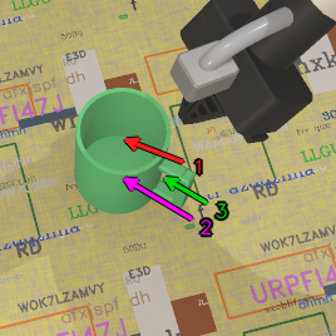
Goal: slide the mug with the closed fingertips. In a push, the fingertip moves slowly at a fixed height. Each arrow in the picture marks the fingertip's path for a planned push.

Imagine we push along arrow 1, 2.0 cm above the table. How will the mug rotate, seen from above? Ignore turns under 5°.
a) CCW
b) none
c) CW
a
